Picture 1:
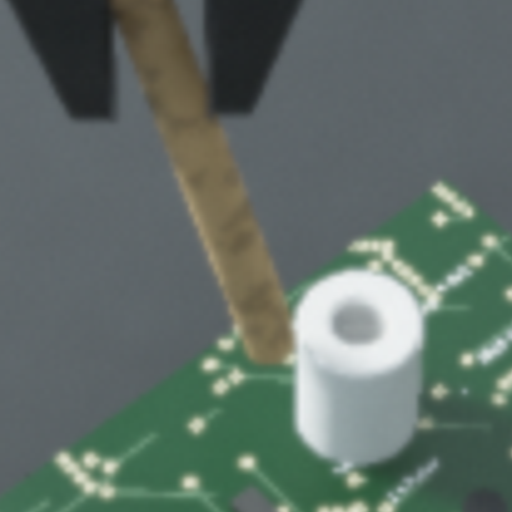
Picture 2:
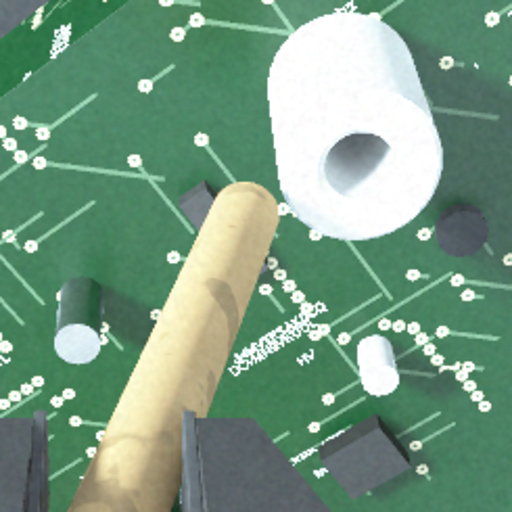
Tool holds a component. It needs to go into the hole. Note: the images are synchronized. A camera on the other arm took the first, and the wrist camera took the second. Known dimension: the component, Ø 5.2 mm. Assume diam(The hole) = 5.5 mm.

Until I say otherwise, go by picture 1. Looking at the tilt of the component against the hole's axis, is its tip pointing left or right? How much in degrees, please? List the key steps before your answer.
Tip at x=273, y=343
30 mm back along its center line: x=197, y=147
If it were straight, that would be at x=267, y=152
The difference has a component of 70.7 px left
At about 11.37 px/mm, that's 70.7 / 11.37 = 6.2 mm
Its tail end leans asin(6.2 / 30) = 12° that way, so its tip points right
Answer: right, 12°
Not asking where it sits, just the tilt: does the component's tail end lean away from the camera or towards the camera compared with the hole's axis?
away
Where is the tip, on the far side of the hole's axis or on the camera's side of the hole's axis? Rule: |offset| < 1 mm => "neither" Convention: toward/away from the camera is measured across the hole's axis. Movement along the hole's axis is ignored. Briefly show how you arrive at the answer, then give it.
Picture 1: tip at x=273, y=343, hole at x=359, y=321
Picture 2: tip at x=245, y=213, hole at x=360, y=169
Let g be the gap along the axis, d the offset away from picture 1's camera, and s the offset to the right in picture 1
s ≈ -8.5 mm
In picture 1 it looks -2.2 mm out along the axis: 0.57 g + 0.82 d + 0.03 s = -2.2
In picture 2 it looks 1.0 mm out along the axis: 0.43 g - 0.84 d + 0.32 s = 1.0
Solving: g = 1.7 mm, d = -3.6 mm
Answer: camera's side
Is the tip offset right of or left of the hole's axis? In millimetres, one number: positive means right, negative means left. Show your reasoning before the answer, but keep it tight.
Tip at x=273, y=343, hole at x=359, y=321
Gap along the axis ≈ 1.6 mm
Pushed straight in, it lands at x=273, y=352
Its miss has a component of 86.6 px left
Scale that way ≈ 10.18 px/mm
Offset = 86.6 / 10.18 = 8.5 mm
Answer: -8.5
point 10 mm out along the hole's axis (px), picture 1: x=361, y=262
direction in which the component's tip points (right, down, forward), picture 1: [0.17, 0.68, 0.71]
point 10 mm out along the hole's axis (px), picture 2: x=374, y=229
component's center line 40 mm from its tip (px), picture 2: x=127, y=491
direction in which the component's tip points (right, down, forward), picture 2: [0.23, -0.54, 0.81]
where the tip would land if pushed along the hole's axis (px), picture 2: x=244, y=204
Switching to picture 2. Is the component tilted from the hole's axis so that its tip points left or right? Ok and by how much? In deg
right, 11°
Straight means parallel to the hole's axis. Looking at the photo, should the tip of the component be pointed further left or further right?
It should be pointed further left.
